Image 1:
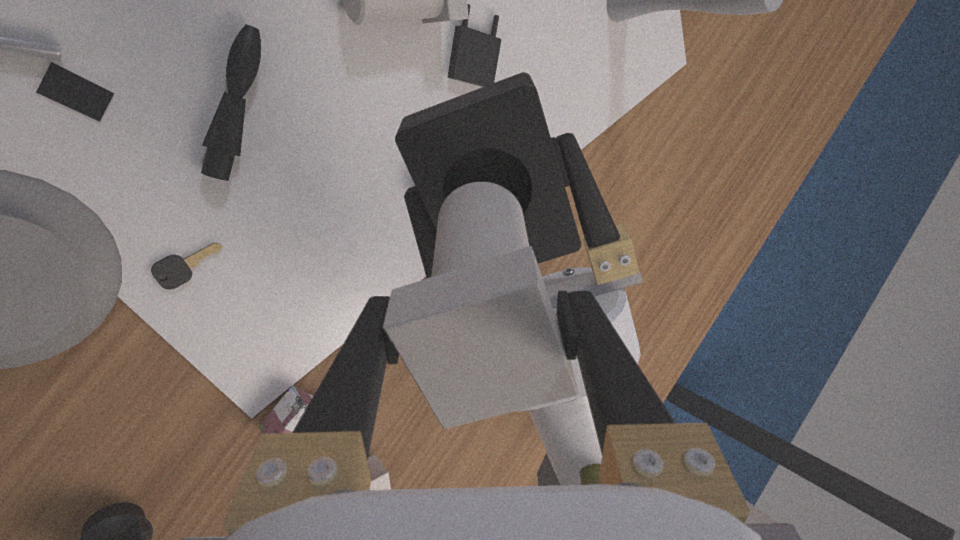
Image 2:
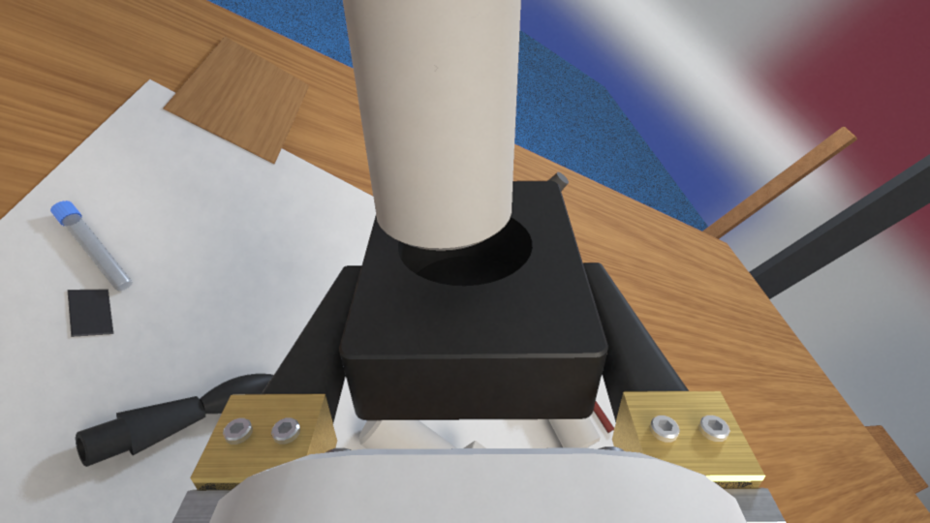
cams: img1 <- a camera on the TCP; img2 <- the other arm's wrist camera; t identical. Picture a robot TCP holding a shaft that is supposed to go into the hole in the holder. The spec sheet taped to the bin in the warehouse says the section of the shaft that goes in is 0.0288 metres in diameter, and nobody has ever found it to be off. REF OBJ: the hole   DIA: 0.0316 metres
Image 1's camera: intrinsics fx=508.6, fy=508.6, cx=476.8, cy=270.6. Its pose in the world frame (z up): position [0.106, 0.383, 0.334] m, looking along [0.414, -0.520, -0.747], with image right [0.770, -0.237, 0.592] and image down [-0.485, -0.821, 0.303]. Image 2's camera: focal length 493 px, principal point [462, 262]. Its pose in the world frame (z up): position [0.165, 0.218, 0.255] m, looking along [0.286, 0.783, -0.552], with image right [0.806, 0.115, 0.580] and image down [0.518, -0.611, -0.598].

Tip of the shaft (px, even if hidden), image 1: [480, 218]
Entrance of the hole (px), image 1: [487, 191]
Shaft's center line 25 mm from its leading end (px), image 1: [482, 256]
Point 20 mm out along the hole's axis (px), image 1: [489, 216]
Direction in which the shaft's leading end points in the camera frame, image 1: [-0.01, -0.54, 0.84]
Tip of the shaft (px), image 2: [444, 216]
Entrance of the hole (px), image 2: [465, 242]
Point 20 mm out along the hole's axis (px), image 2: [463, 164]
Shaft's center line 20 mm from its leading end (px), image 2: [439, 127]
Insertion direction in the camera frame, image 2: [0.02, 0.79, 0.61]
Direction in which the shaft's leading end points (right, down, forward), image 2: [0.02, 0.79, 0.62]
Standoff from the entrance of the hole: 10 mm
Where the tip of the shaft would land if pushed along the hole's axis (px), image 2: [446, 253]
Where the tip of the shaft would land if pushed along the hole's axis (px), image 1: [480, 206]
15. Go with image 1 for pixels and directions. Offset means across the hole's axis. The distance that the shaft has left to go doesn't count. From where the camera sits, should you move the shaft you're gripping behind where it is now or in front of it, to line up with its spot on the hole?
In front
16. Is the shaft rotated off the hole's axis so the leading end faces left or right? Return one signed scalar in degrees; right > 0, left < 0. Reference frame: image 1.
0
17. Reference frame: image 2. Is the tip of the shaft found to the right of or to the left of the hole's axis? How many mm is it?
Left, 4 mm
